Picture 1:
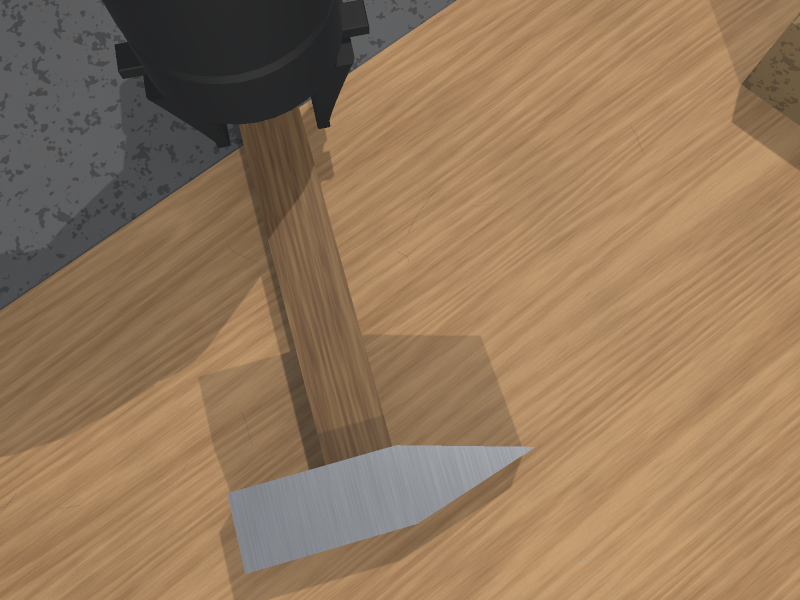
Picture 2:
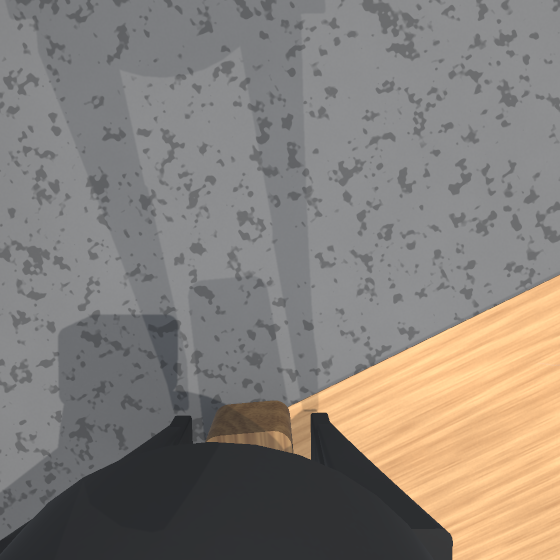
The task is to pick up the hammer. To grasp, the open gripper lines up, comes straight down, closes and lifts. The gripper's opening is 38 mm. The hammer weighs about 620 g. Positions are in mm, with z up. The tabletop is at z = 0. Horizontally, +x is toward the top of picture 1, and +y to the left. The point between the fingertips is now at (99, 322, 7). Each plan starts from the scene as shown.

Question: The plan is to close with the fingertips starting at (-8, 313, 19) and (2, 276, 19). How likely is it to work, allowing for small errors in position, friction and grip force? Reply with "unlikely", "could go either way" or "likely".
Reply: could go either way

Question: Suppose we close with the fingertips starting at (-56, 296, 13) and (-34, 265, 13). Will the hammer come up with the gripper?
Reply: No
